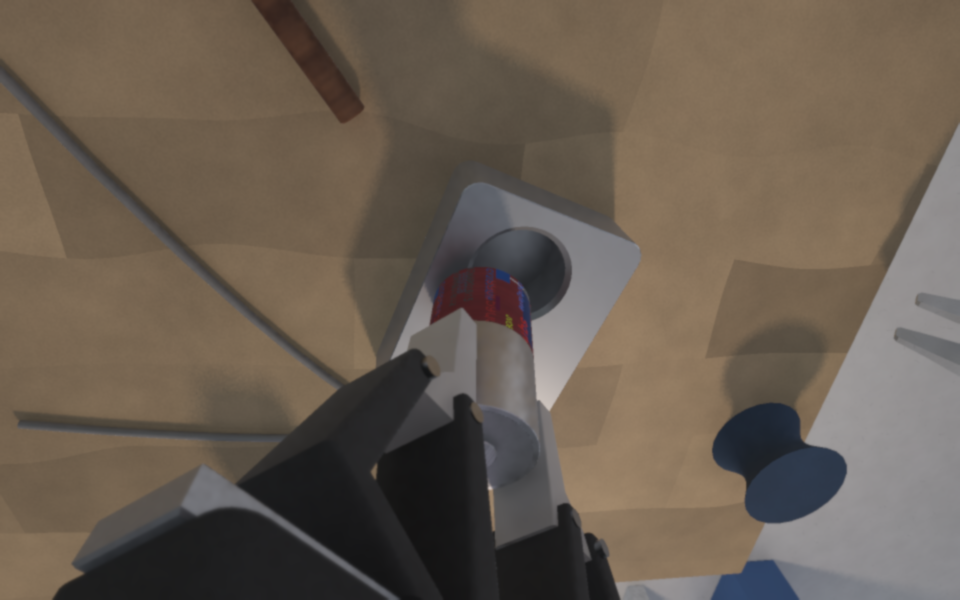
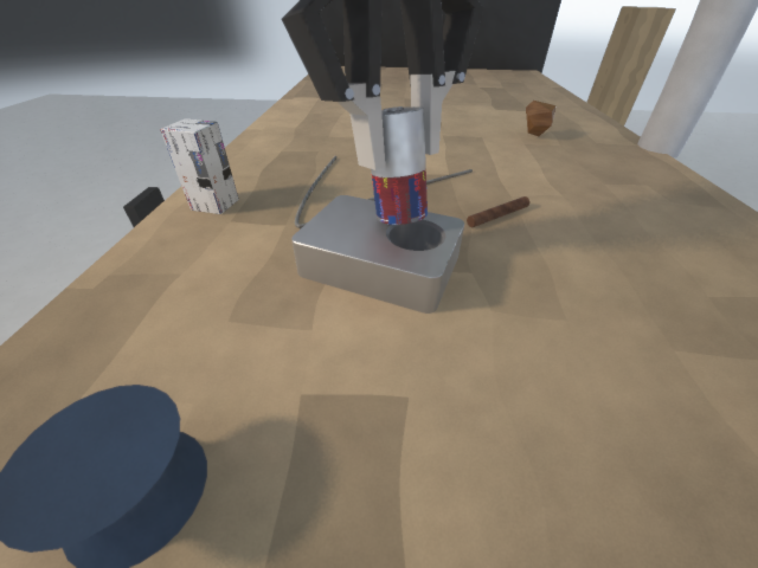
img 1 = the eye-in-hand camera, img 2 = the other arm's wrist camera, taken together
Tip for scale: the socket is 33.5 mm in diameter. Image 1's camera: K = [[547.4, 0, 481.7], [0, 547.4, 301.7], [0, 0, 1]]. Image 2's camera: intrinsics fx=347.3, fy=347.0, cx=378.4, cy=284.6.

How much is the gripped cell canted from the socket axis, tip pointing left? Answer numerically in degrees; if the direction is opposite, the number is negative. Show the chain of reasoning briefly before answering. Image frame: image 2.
Tip at [402, 215]
50 mm back along its center line: [395, 132]
If it were straight, that would be at [406, 134]
The difference has a component of 12.3 px left
At about 1.78 px/mm, that's 12.3 / 1.78 = 6.9 mm
Its tail end leans asin(6.9 / 50) = 8° that way, so its tip points right
So: -8
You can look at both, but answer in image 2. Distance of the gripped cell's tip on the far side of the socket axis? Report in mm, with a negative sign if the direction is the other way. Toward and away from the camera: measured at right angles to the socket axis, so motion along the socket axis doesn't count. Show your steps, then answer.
Image 2: tip at [402, 215], socket at [415, 233]
Image 1: tip at [481, 307], socket at [519, 277]
Let g be the gap along the axis, d the offset away from image 2's camera, and s the offset to the right in image 2
s ≈ -9.6 mm
In image 2 it looks 11.1 mm out along the axis: 0.85 g + 0.53 d + 0.01 s = 11.1
In image 1 it looks -15.8 mm across the axis (right is positive): -0.86 d + 0.51 s = -15.8
Solving: g = 5.3 mm, d = 12.7 mm
So: +12.7
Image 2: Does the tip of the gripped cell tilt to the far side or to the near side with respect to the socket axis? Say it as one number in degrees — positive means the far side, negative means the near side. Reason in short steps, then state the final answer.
If it were straight, the gripped cell would be seen about 61° from end-on
It's seen about 70° from end-on
Its tail end leans 70 - 61 = 9° to the far side, so its tip points to the near side
So: -9
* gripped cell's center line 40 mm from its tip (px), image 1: [477, 391]
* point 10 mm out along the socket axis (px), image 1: [525, 290]
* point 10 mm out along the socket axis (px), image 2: [417, 219]
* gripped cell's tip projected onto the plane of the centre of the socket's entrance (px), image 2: [401, 222]
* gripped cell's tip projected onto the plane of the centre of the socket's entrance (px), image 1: [479, 299]
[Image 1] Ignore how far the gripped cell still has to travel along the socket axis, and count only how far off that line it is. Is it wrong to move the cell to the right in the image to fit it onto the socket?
No
